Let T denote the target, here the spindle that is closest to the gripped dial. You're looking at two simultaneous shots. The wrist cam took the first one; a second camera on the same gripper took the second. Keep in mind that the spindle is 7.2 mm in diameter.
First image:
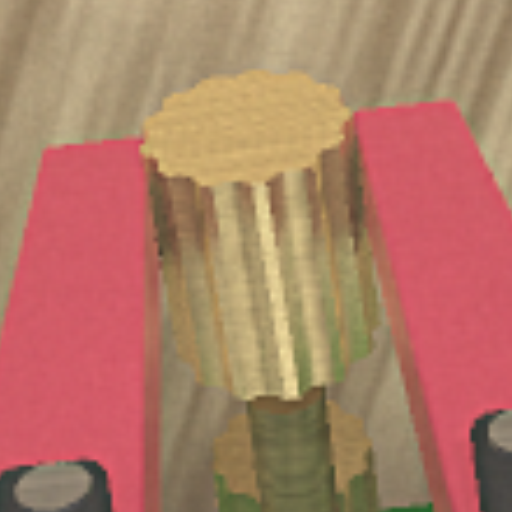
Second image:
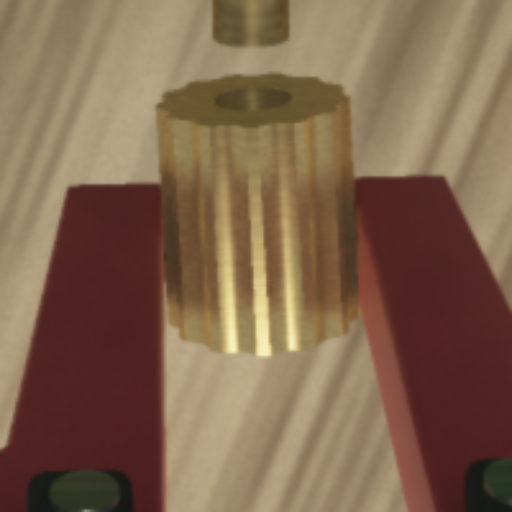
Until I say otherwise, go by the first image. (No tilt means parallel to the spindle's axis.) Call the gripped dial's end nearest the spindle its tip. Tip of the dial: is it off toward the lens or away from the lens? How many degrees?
Away from the lens, 2°
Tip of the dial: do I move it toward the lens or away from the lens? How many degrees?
Toward the lens, 2°
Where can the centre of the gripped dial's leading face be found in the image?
(277, 330)
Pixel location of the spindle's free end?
(284, 387)
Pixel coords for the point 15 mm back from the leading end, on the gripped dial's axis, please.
(254, 186)
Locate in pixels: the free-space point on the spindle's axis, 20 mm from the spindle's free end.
(260, 192)
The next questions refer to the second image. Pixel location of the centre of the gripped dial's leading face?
(252, 98)
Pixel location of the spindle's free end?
(251, 37)
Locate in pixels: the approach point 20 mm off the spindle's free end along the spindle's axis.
(255, 240)
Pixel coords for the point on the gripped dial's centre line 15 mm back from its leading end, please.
(260, 252)
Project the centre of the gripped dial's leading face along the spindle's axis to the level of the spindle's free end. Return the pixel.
(251, 37)
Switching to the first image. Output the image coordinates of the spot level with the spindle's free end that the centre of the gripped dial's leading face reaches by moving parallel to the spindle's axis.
(284, 387)
